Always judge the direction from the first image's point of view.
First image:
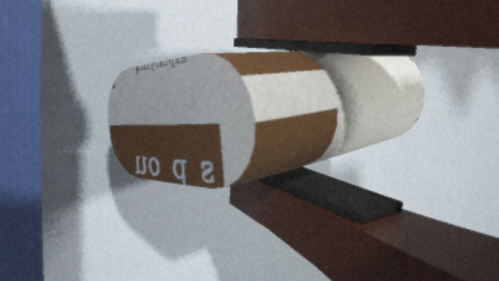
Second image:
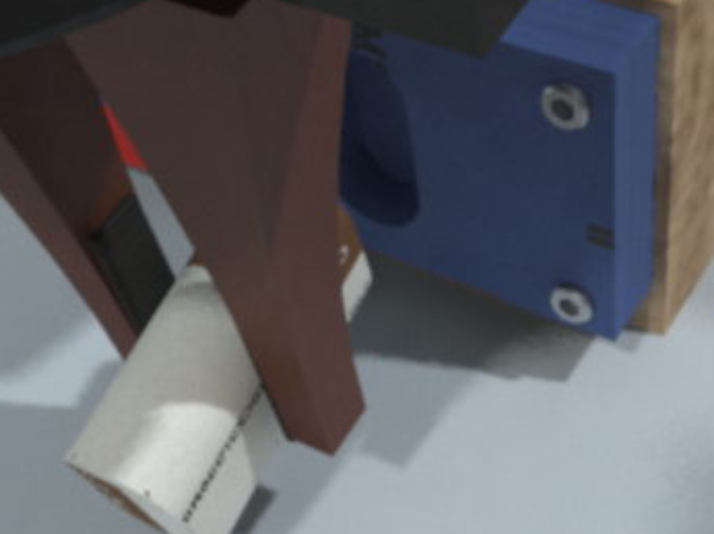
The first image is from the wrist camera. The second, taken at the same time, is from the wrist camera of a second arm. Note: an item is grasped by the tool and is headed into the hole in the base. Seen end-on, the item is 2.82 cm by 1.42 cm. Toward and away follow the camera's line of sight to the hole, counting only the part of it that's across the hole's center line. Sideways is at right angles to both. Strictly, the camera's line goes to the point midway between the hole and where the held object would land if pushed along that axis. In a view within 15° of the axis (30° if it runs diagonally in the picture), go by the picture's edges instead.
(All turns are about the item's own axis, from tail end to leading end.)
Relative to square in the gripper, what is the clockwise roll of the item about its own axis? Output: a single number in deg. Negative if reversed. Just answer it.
-10
